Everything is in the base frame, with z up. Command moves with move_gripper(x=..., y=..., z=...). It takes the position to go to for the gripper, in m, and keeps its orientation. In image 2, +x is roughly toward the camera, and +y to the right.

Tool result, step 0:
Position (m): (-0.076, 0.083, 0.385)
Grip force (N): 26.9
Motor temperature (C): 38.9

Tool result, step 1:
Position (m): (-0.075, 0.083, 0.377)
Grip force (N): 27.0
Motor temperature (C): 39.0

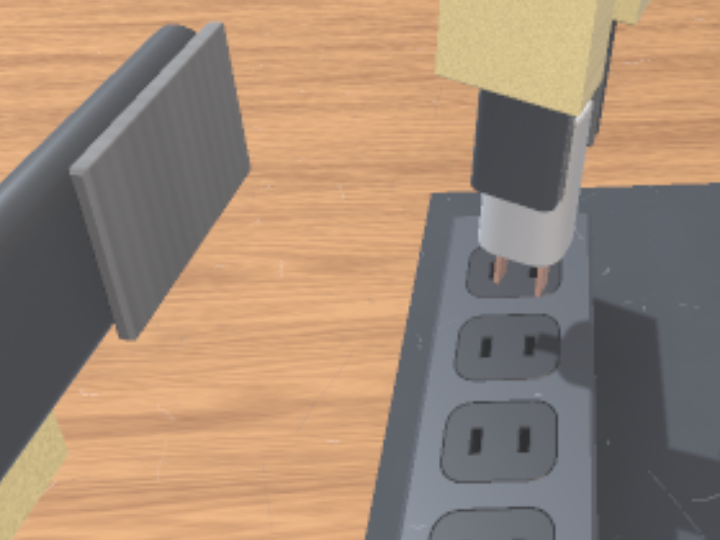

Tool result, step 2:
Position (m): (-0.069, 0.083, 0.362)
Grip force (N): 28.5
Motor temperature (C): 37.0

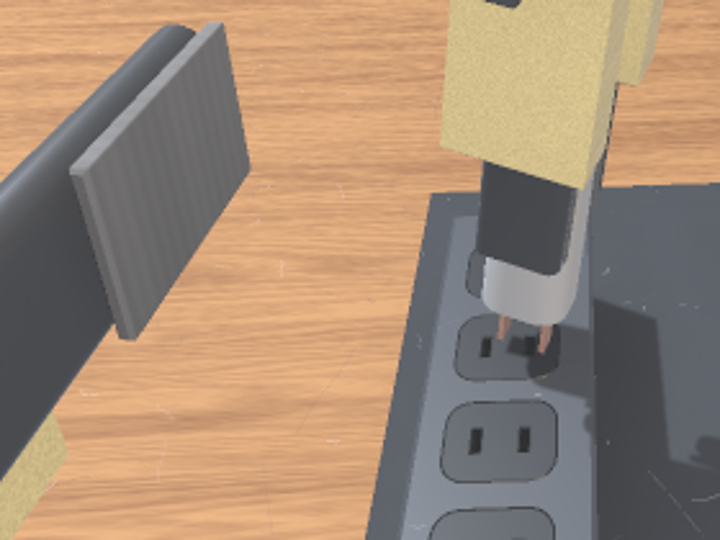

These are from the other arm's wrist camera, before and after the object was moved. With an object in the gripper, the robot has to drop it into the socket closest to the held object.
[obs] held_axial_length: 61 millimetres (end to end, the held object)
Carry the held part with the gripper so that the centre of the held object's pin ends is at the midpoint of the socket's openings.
move_gripper(x=-0.070, y=0.078, z=0.359)

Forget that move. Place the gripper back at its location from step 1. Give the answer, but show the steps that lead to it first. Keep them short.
Now at (-0.069, 0.083, 0.362)
Move by (-0.006, 0.000, 0.015)
x: -0.069 - 0.006 = -0.075
y: 0.083 + 0.000 = 0.083
z: 0.362 + 0.015 = 0.377
=> move_gripper(x=-0.075, y=0.083, z=0.377)

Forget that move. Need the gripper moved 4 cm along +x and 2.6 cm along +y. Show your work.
Now at (-0.069, 0.083, 0.362)
Move by (0.040, 0.026, 0.000)
x: -0.069 + 0.040 = -0.029
y: 0.083 + 0.026 = 0.109
z: 0.362 + 0.000 = 0.362
=> move_gripper(x=-0.029, y=0.109, z=0.362)

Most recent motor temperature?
37.0 C
